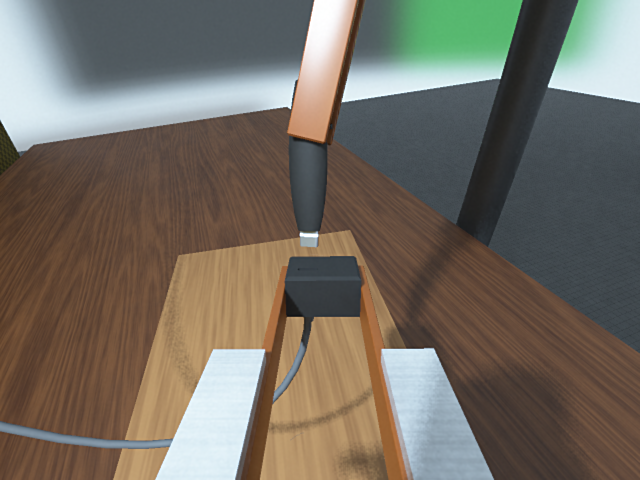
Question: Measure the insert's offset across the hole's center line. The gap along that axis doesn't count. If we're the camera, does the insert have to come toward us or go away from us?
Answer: toward us
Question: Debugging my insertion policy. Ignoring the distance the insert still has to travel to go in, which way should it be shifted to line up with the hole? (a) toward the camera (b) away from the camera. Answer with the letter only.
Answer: a
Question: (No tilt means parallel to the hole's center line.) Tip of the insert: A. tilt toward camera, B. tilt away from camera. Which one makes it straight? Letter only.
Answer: B
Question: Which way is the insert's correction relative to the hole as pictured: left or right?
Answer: Left
